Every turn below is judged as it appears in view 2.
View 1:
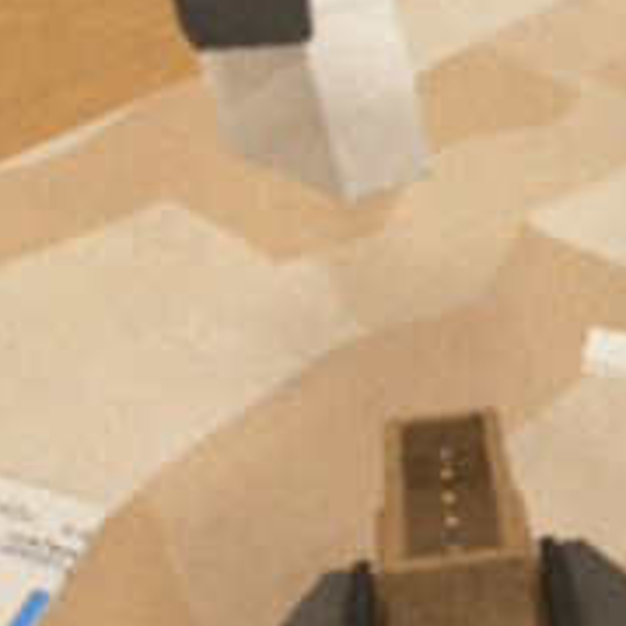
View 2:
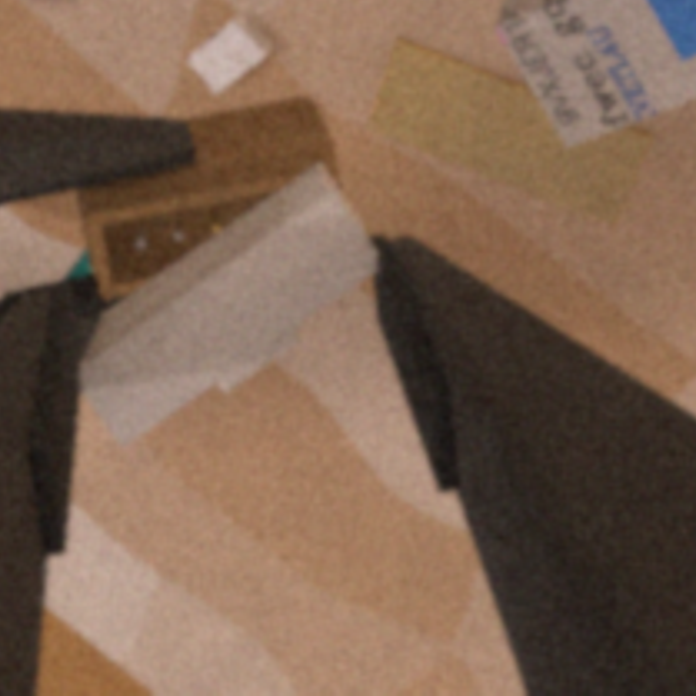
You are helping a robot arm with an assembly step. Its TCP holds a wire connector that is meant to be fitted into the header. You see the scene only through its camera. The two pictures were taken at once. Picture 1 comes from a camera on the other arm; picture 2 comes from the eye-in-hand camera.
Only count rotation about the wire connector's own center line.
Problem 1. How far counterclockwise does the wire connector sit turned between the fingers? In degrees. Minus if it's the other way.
28
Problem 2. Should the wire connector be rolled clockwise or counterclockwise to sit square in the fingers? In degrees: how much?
28 deg clockwise
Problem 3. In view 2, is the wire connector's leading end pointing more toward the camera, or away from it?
away
